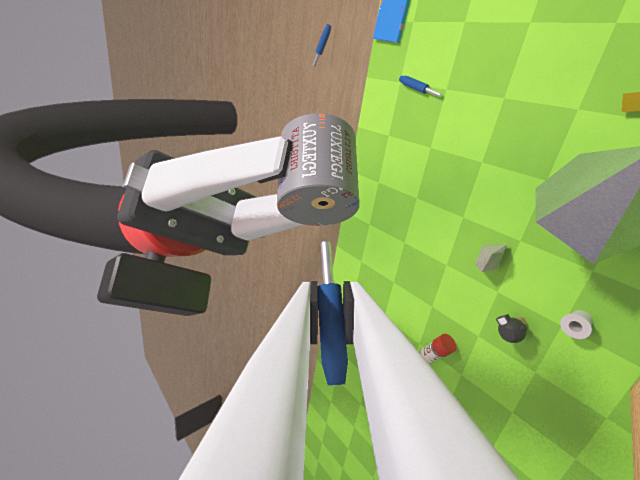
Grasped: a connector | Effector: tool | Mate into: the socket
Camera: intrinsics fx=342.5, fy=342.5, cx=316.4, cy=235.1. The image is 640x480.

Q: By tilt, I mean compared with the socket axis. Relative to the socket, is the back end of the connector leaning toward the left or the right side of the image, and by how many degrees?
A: Toward the right side, 4 degrees
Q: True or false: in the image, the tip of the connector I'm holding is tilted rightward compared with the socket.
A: False
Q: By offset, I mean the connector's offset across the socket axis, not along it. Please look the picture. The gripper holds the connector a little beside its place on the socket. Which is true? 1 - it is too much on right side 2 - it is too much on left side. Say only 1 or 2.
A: 1
